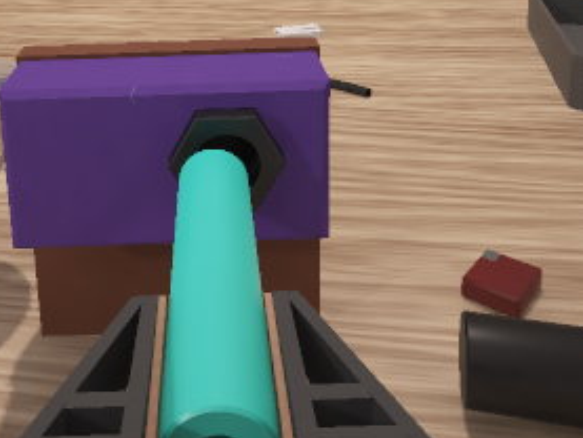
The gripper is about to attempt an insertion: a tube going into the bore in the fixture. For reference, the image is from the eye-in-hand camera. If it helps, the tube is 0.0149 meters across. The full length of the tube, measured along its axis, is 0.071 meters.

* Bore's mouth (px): (227, 165)
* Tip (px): (213, 181)
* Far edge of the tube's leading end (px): (215, 212)
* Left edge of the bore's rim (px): (193, 167)
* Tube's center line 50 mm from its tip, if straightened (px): (219, 342)
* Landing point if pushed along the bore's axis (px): (213, 168)

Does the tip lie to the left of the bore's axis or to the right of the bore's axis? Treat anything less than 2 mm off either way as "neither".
Left

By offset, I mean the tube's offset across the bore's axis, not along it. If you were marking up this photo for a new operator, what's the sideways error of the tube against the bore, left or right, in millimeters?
Left, 3.2 mm
